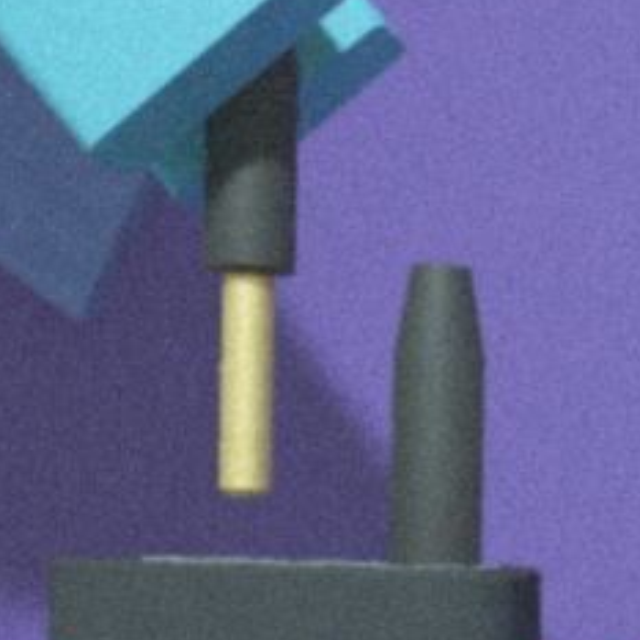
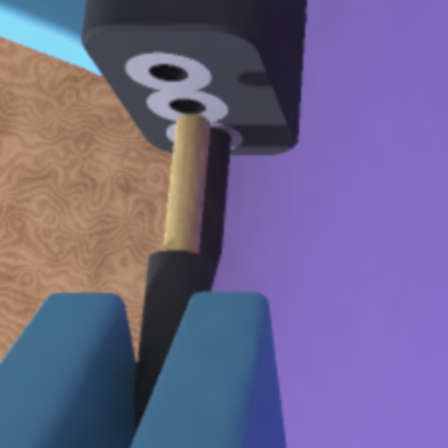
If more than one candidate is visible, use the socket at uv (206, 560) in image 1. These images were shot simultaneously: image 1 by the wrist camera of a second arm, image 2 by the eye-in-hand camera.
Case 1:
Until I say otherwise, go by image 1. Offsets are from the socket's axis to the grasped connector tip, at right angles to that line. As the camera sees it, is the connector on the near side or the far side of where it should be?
the far side
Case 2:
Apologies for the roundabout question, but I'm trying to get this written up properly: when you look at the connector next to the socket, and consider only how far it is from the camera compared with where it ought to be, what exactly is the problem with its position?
It's too far from the camera
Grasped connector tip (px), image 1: [245, 496]
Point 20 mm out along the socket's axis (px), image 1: [210, 303]
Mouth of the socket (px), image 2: [168, 72]
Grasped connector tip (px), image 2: [194, 118]
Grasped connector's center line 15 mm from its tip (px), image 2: [182, 235]
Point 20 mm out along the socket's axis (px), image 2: [152, 229]
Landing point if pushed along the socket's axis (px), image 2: [197, 80]
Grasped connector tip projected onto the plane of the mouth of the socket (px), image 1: [244, 560]
